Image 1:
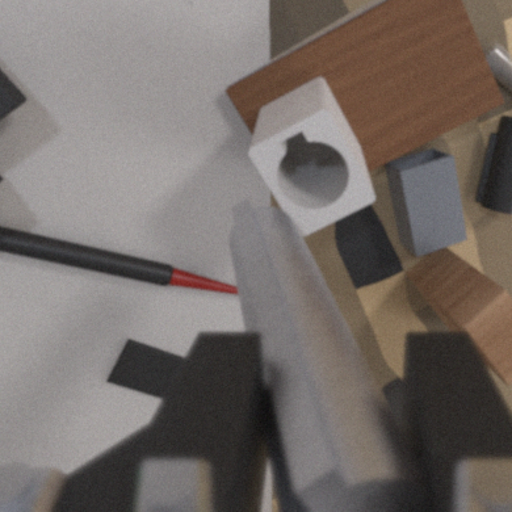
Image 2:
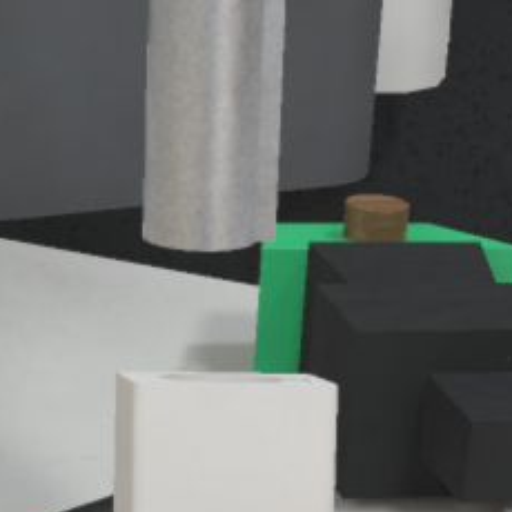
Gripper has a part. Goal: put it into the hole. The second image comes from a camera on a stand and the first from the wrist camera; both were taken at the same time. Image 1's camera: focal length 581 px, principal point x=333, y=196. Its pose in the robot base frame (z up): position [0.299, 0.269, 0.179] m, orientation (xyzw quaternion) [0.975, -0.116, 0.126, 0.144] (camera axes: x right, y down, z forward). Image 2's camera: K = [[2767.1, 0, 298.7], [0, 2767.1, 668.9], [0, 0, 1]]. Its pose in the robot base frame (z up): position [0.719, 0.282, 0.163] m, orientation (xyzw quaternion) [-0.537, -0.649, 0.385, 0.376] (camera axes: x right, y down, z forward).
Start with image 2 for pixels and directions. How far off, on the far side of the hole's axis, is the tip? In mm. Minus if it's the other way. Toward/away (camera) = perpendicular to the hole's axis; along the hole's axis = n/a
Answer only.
14.8

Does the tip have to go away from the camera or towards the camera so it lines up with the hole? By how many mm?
14.8 mm towards

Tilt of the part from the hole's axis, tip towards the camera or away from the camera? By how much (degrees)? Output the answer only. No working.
12° away

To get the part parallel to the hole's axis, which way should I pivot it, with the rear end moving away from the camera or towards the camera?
away

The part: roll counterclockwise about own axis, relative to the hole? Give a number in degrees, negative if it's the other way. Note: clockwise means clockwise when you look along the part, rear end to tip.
2

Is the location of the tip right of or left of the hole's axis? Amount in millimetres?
4.3 mm left

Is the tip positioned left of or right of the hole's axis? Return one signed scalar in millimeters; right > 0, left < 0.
-4.3
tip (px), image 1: x=264, y=239
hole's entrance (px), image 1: x=313, y=175
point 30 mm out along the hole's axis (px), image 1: x=315, y=222
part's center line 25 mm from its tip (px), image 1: x=279, y=283
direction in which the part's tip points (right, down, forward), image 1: [-0.23, -0.30, 0.92]
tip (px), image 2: x=199, y=238
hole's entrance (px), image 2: x=224, y=378
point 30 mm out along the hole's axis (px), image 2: x=229, y=174
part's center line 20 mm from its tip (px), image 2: x=203, y=107
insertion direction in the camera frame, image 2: [-0.03, 0.99, 0.17]
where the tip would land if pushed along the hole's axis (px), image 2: x=196, y=371
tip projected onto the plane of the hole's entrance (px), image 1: x=268, y=206

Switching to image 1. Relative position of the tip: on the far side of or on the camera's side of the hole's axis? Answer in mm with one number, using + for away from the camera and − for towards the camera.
9.9

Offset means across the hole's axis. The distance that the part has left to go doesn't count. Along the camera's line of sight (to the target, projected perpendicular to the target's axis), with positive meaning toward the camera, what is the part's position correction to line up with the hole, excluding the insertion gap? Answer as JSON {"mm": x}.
{"mm": 9.9}
